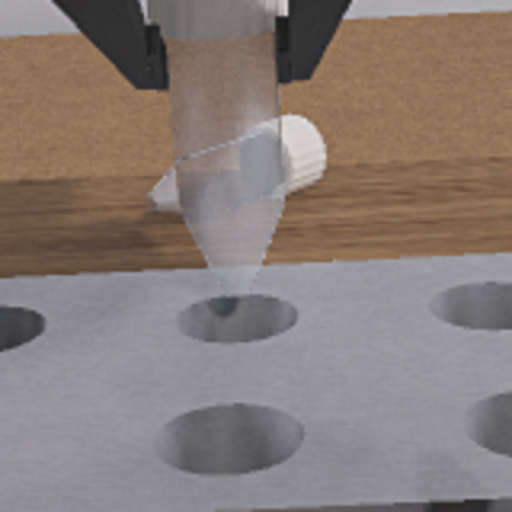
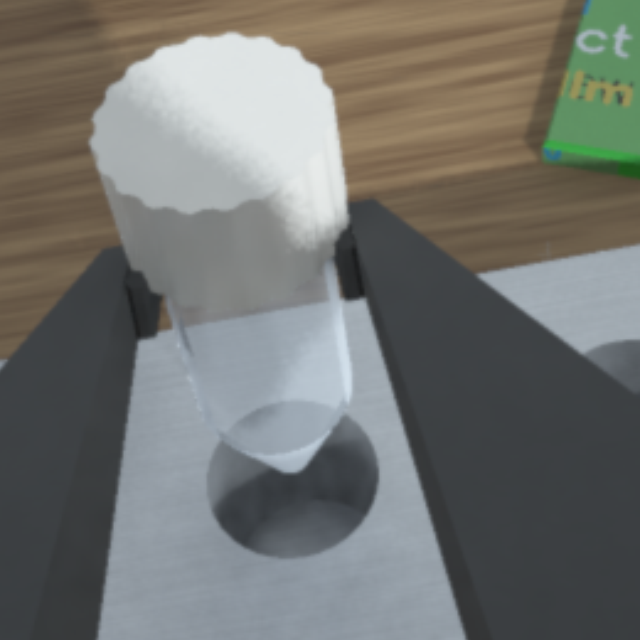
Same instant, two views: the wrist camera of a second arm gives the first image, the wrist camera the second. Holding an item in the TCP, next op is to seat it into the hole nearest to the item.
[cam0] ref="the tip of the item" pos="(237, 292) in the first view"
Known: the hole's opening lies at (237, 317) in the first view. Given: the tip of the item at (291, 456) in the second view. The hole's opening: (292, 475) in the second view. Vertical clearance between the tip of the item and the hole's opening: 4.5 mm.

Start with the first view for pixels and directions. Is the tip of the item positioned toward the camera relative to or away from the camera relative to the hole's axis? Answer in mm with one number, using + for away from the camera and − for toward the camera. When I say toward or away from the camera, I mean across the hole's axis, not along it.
0.0

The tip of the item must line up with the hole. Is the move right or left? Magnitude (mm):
Left, 0.4 mm

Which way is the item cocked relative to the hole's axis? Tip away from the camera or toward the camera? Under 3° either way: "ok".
ok

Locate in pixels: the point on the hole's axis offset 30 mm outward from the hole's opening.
(225, 146)

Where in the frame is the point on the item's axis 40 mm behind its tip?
(221, 56)

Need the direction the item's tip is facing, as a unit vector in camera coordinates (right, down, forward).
[0.06, 0.92, 0.39]

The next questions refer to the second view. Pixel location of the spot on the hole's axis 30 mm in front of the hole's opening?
(258, 334)

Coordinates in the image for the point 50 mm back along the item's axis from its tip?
(226, 183)

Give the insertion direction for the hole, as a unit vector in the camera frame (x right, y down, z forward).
[0.13, 0.70, 0.70]

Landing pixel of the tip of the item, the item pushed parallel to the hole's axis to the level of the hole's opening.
(295, 475)

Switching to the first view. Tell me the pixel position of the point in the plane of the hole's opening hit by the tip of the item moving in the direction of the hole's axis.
(239, 317)
